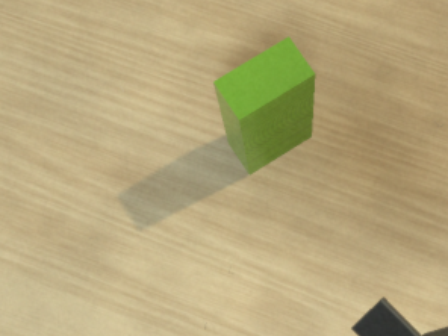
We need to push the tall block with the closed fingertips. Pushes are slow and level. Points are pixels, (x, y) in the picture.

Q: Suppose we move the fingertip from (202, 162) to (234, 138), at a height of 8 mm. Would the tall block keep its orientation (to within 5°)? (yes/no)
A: no
